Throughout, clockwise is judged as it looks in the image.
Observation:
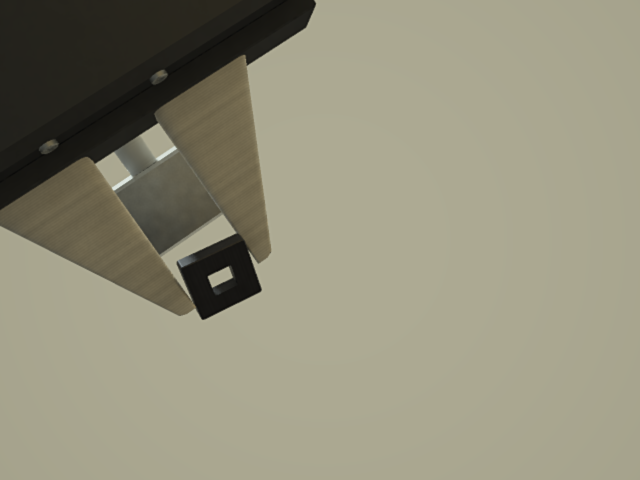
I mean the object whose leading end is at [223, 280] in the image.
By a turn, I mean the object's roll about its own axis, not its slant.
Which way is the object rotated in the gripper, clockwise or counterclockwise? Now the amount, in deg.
11.4 degrees clockwise
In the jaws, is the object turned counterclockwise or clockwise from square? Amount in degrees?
11.4 degrees clockwise
